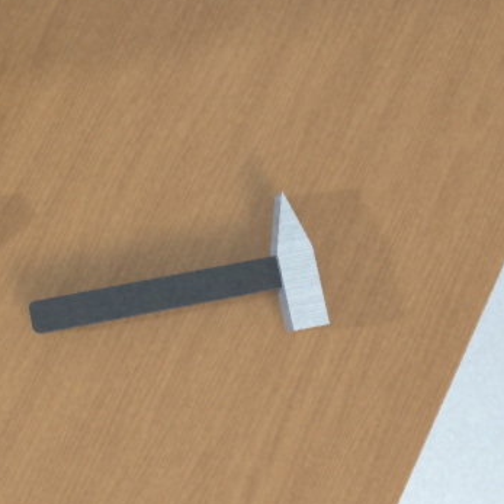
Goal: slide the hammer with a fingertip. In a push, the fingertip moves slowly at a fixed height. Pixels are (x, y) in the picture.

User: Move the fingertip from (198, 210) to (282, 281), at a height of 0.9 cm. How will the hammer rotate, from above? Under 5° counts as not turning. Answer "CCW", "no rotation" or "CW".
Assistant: CCW
